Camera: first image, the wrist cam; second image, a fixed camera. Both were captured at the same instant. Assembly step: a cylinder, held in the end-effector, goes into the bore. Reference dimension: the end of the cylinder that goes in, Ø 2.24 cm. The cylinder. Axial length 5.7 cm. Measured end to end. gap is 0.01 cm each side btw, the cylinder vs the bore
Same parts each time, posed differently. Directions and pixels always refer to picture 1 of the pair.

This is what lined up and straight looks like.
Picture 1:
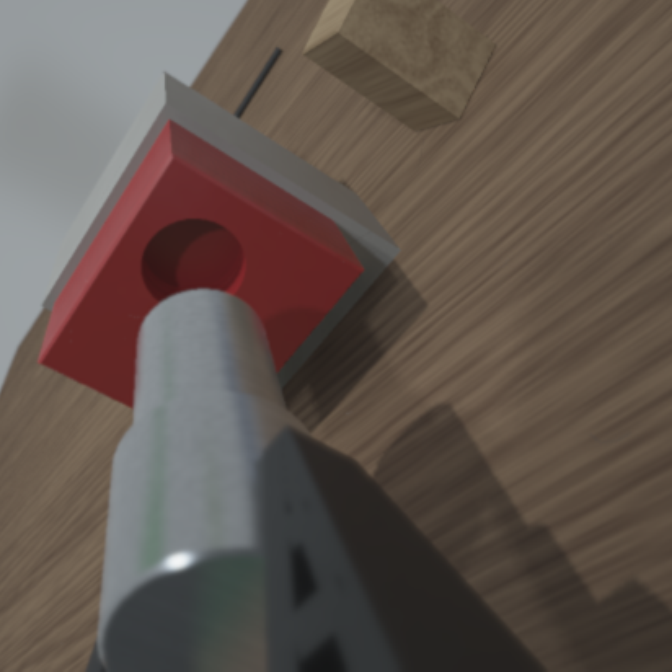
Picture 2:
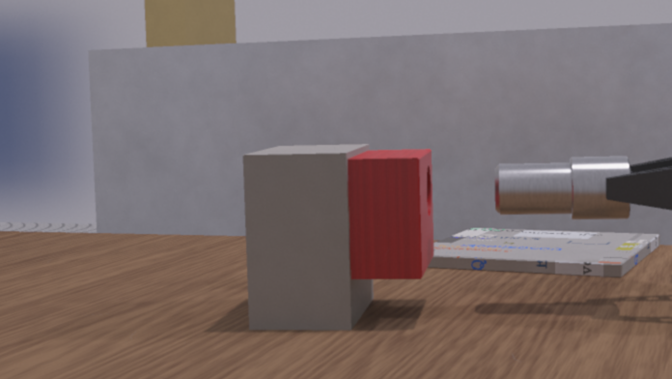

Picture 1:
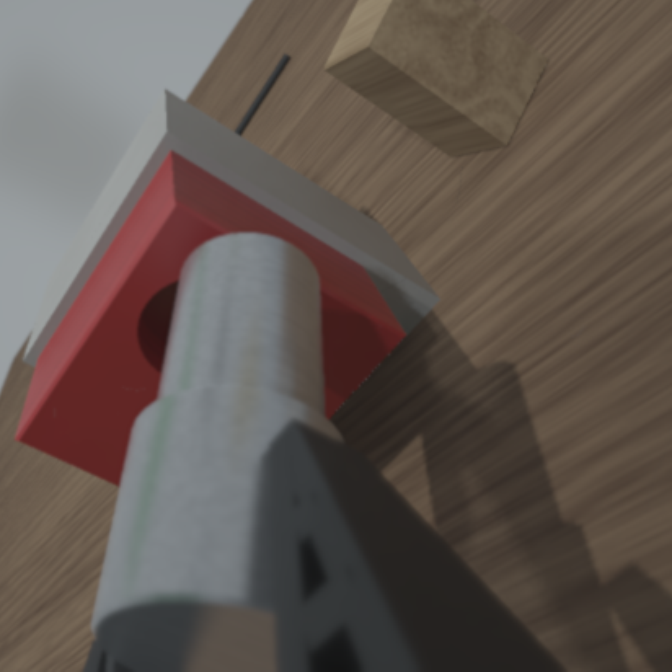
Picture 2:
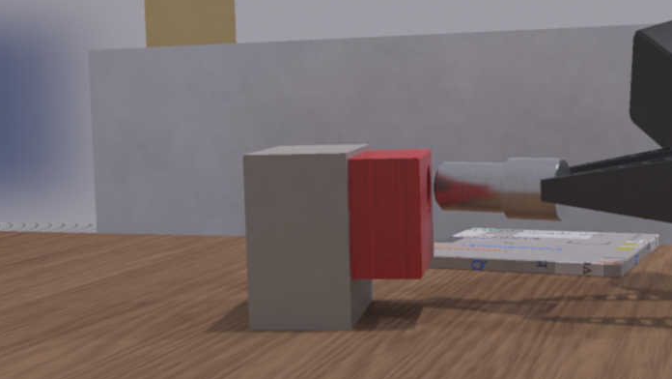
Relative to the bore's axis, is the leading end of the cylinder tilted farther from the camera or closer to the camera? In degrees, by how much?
closer, 14°
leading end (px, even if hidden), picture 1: [249, 279]
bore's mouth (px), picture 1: [200, 332]
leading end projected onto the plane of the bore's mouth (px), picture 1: [246, 267]

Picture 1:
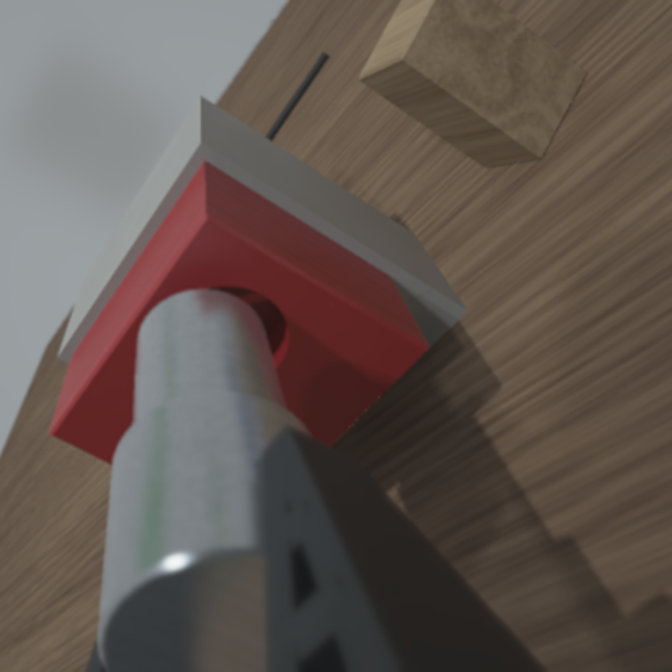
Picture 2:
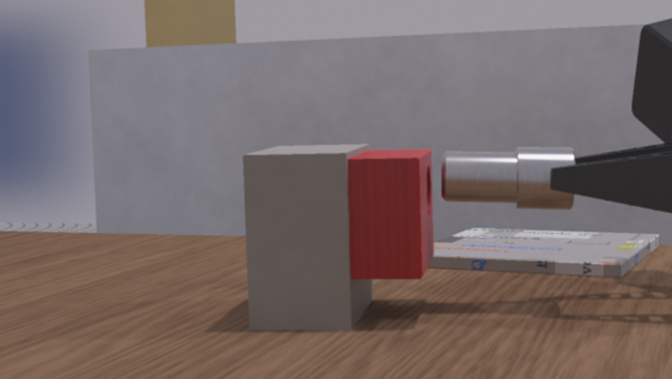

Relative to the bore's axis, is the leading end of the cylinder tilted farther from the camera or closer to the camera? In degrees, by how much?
farther, 1°
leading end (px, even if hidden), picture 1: [201, 340]
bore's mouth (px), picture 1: [227, 339]
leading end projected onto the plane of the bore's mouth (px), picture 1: [201, 322]

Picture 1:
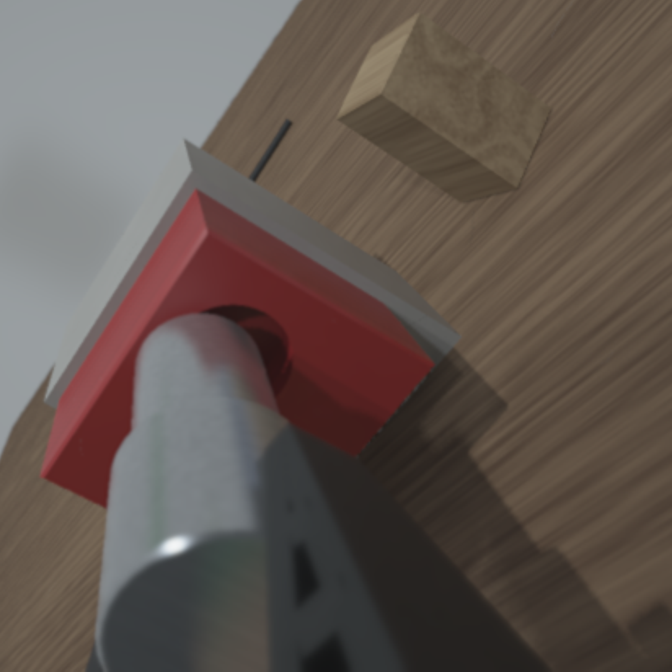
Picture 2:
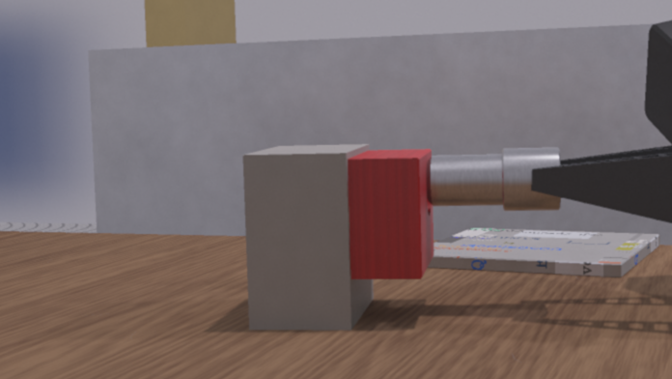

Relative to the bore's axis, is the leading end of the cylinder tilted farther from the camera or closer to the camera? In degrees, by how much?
0°
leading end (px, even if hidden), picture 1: [197, 366]
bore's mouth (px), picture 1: [230, 362]
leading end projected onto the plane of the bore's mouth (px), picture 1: [197, 365]

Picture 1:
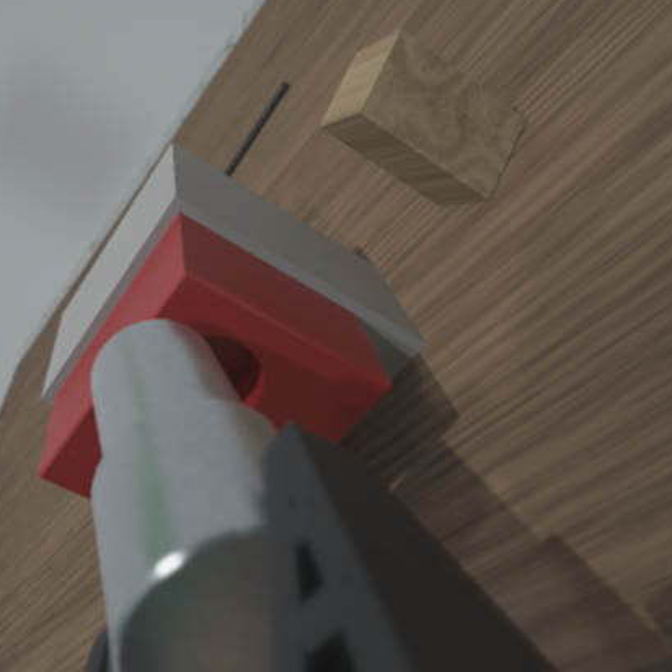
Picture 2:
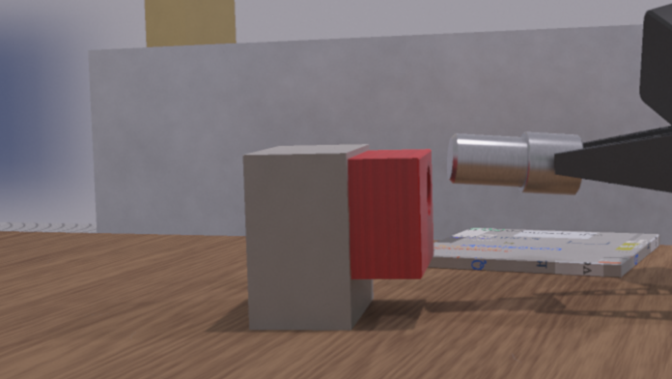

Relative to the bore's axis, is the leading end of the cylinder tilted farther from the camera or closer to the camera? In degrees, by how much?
farther, 7°
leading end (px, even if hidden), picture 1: [152, 372]
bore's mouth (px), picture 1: [206, 383]
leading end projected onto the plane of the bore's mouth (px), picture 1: [152, 344]

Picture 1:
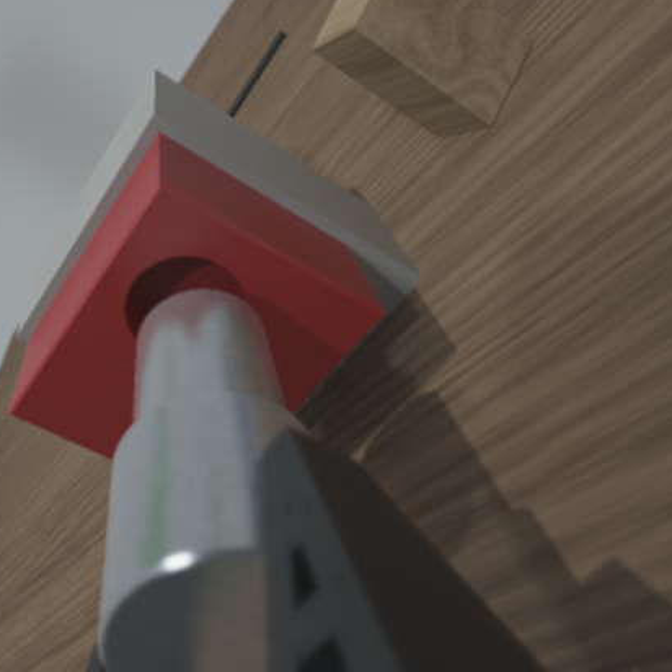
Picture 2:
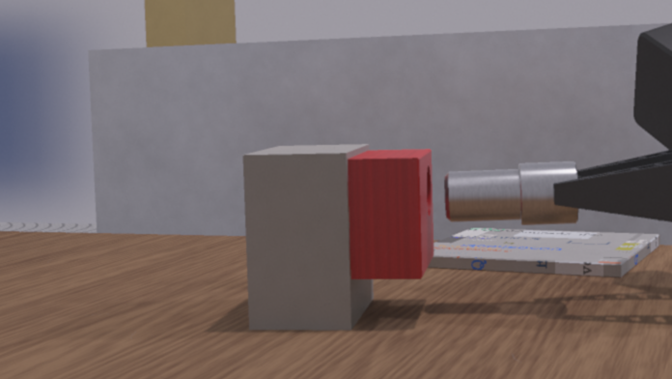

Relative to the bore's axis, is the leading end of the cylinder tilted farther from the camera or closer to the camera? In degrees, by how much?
farther, 2°
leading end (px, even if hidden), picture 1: [201, 340]
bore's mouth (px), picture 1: [185, 310]
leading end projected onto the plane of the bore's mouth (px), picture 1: [198, 317]
